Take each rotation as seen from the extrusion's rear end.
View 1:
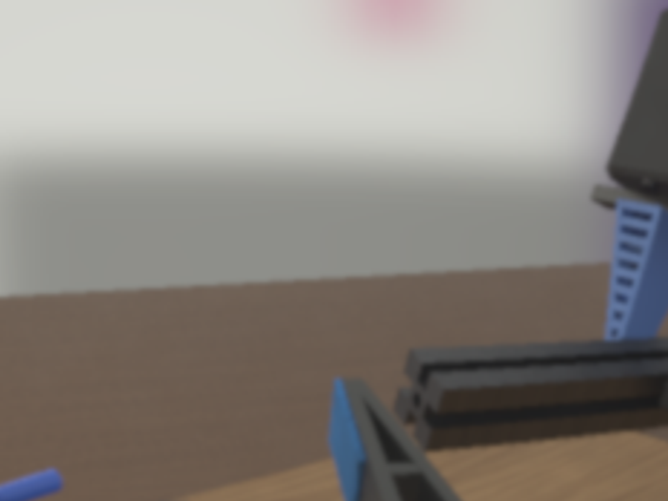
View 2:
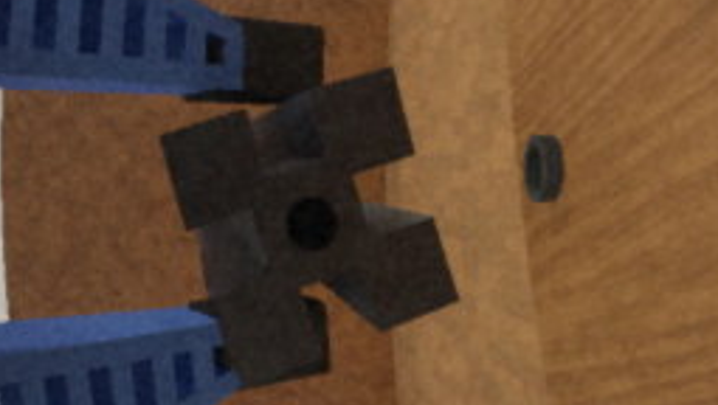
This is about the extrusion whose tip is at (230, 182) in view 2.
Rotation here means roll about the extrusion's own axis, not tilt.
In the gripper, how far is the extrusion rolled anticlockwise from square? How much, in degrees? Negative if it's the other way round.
+16.5
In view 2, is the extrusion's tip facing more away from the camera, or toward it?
away
